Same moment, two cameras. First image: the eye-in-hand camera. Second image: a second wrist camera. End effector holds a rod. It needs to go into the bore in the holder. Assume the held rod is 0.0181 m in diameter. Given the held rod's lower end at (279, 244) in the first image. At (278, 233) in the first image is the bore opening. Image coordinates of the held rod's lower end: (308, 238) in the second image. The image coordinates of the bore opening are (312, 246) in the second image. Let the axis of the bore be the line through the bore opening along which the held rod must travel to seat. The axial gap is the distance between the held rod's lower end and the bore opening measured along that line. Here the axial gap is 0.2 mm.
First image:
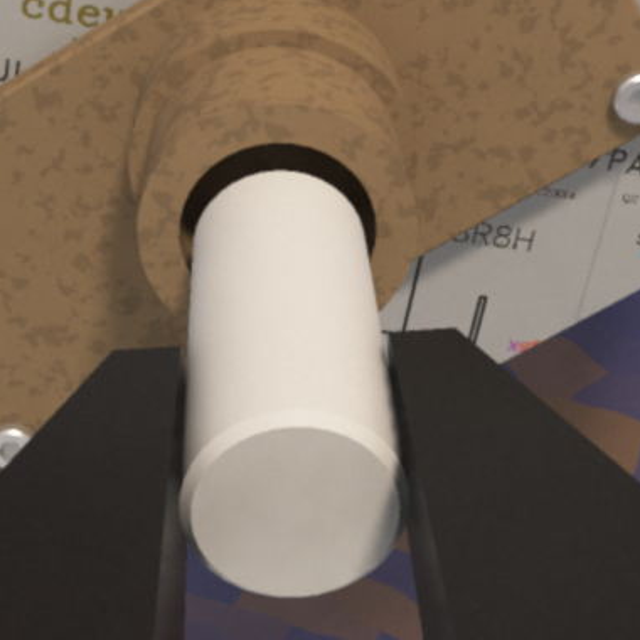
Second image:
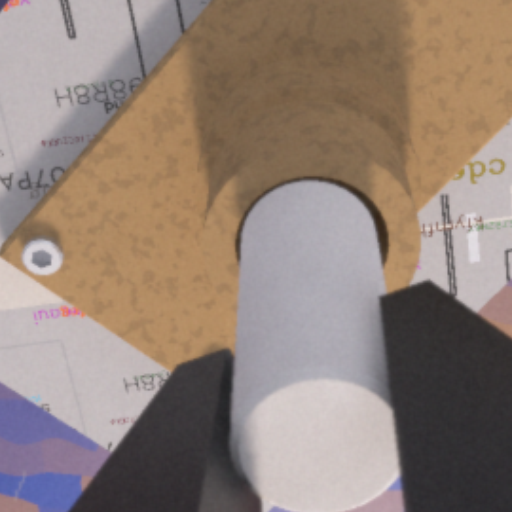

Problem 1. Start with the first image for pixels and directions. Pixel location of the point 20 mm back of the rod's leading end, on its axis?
(285, 345)
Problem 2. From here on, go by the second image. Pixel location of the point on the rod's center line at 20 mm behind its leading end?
(313, 317)
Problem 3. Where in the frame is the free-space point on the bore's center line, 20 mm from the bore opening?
(317, 325)
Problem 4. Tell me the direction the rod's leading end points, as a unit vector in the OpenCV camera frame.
[-0.05, -0.40, 0.92]
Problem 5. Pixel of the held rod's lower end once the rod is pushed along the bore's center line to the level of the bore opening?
(308, 238)
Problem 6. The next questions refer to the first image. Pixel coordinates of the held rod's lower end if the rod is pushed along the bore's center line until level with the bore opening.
(279, 243)
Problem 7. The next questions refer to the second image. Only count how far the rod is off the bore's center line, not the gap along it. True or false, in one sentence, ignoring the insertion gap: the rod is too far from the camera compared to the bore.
False, it is not too far from the camera.
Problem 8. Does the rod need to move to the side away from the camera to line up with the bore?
Yes
